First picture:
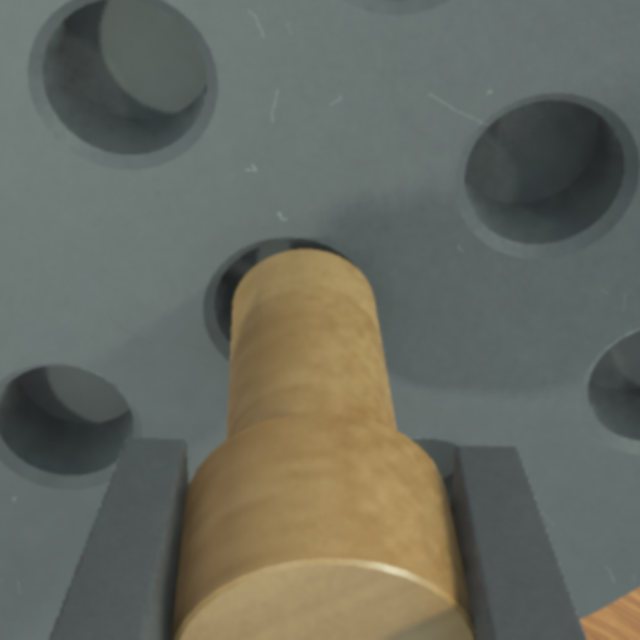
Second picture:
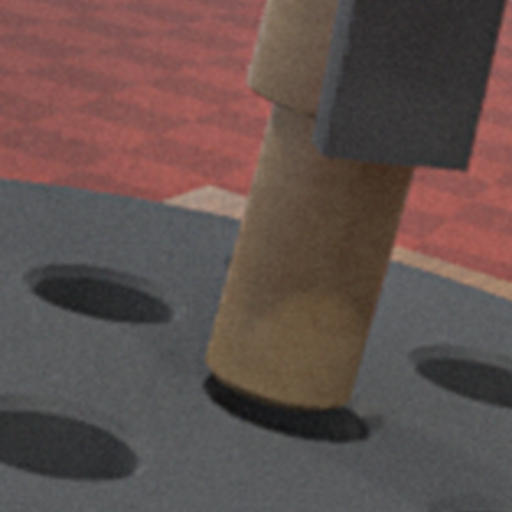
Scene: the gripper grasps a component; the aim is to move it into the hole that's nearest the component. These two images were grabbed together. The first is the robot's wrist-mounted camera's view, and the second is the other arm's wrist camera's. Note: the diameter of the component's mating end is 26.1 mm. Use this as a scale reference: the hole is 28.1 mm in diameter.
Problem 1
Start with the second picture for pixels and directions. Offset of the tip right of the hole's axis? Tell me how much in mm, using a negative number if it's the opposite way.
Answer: -3.6

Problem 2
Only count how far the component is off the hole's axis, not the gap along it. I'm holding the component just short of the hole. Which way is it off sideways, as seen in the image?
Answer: Left.

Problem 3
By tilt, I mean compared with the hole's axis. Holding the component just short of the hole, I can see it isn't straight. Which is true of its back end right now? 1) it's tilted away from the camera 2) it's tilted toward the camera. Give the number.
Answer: 1

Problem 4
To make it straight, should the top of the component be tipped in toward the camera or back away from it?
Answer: It should be tipped 3 degrees in toward the camera.

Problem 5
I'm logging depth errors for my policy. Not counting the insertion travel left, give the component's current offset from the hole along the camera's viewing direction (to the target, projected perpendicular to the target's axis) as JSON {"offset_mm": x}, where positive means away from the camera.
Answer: {"offset_mm": 1.9}

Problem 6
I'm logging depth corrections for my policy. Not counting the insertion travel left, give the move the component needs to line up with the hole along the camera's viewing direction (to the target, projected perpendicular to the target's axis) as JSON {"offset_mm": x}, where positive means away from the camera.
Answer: {"offset_mm": -1.9}
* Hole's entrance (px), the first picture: [288, 312]
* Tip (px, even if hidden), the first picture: [303, 304]
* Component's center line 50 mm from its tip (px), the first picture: [315, 510]
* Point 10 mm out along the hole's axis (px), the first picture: [287, 342]
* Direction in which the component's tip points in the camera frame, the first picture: [-0.02, -0.48, 0.88]
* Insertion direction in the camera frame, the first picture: [0.01, -0.43, 0.90]
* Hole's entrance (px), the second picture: [293, 403]
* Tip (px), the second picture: [275, 385]
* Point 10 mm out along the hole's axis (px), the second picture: [305, 350]
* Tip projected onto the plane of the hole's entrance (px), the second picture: [273, 394]
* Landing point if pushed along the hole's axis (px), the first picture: [303, 299]
